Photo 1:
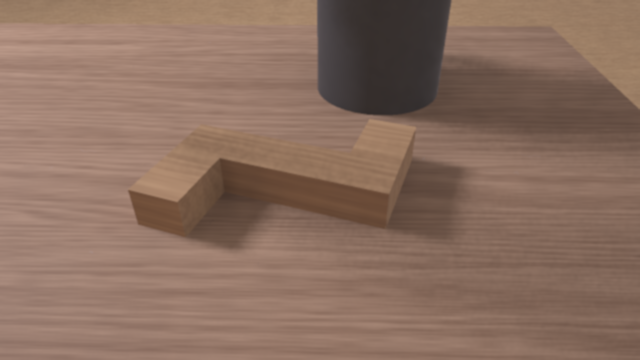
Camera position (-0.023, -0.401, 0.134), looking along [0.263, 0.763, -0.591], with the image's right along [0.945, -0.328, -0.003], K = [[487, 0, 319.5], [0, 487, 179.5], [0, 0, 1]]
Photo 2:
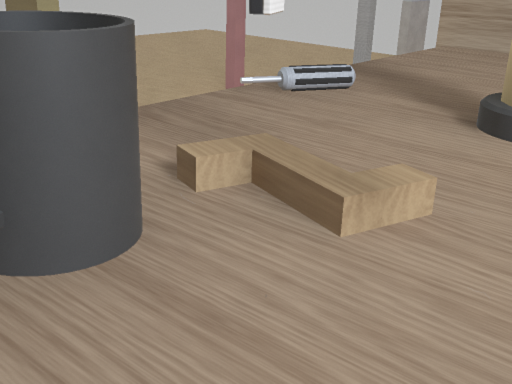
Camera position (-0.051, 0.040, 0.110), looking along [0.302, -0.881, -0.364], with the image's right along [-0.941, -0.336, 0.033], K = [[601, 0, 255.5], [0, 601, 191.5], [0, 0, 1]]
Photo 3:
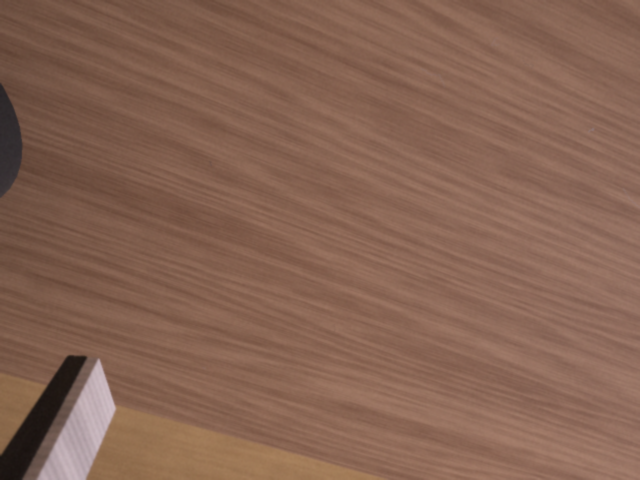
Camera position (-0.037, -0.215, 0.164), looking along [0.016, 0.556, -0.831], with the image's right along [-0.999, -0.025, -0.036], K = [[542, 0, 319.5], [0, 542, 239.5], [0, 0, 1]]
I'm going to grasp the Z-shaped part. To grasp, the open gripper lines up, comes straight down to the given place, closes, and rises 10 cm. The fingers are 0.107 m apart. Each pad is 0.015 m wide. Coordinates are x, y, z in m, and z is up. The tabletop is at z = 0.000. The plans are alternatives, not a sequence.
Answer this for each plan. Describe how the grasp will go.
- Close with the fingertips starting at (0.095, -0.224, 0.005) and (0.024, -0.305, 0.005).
It slips out as the fingers close.
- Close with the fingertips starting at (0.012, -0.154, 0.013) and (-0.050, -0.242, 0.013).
It slips out as the fingers close.
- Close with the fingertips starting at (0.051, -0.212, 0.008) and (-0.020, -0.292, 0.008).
It's held firmly, and lifts cleanly.
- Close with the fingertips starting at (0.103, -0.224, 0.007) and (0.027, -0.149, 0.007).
The fingers miss it, and close on air.
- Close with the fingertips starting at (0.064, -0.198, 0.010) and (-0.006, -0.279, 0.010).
It's held firmly, and lifts cleanly.
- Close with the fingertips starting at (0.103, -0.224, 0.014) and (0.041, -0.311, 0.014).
The fingers miss it, and close on air.
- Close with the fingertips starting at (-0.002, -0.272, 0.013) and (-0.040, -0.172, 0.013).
It's held firmly, and lifts cleanly.
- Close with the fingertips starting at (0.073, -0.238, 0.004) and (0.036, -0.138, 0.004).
A finger hits the Z-shaped part on the way in.
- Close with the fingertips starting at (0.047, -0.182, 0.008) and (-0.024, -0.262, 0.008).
It's held firmly, and lifts cleanly.
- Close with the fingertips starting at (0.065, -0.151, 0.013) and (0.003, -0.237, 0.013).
A finger hits the mug on the way in.
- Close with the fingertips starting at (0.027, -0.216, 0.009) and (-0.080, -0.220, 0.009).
A finger hits the Z-shaped part on the way in.
